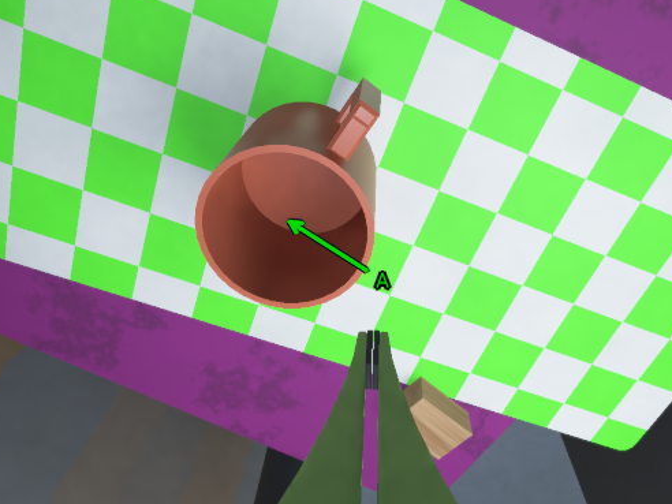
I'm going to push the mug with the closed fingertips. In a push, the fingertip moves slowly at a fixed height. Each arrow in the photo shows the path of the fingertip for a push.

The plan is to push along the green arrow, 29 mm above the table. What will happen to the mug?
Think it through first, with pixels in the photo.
The push goes from [366, 270] to [289, 221].
In the photo, it goes mostly left.
The center of mass is at [305, 186]. Projected to the push's height, it's at [307, 180].
The push's line passes below the center of mass.
Pushing left, below the center of mass, turns it clockwise.
Answer: It slides, and turns clockwise by about 40° (seen from above).
